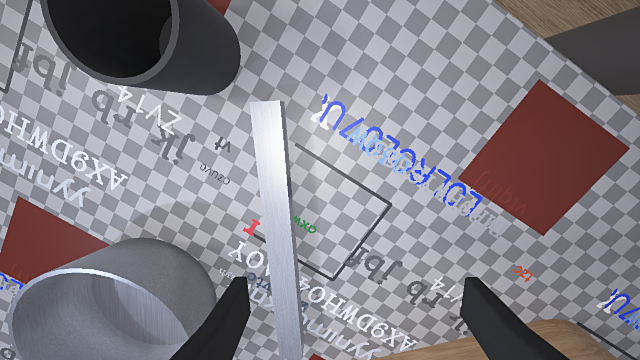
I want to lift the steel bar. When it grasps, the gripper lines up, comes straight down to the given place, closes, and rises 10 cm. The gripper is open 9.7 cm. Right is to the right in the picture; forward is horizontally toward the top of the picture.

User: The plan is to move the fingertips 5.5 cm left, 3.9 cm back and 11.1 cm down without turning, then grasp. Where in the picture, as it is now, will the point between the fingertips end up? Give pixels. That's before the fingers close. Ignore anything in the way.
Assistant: (282, 245)

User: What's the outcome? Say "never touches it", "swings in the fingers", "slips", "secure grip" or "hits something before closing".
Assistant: secure grip
